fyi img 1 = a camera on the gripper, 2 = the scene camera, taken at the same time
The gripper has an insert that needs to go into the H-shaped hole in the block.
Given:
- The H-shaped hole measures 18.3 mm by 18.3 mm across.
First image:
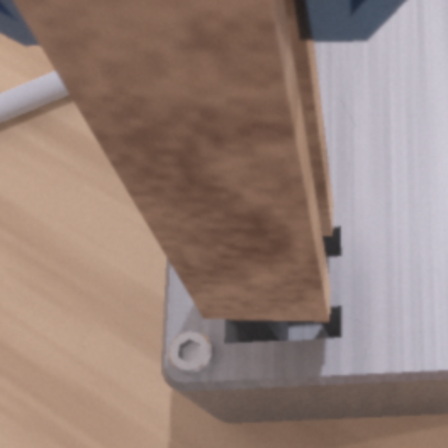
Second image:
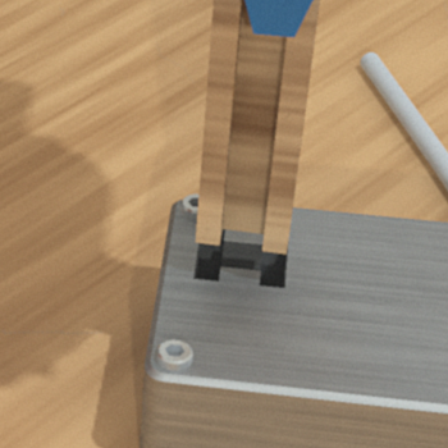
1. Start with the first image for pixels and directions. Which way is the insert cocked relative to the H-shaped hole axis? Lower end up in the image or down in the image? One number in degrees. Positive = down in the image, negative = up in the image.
0
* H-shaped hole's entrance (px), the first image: [283, 284]
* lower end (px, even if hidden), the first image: [270, 263]
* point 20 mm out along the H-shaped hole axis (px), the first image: [250, 235]
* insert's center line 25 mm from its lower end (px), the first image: [246, 188]
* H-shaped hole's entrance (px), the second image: [242, 255]
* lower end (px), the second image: [245, 219]
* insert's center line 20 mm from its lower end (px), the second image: [253, 145]
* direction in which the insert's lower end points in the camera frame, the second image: [0.02, 0.70, 0.71]
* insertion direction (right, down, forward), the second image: [0.01, 0.78, 0.62]
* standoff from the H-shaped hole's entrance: 9.3 mm
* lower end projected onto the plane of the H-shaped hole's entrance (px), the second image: [242, 256]
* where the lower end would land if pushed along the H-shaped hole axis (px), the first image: [284, 284]

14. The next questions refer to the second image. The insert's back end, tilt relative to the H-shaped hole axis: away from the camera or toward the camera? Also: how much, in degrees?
7° toward
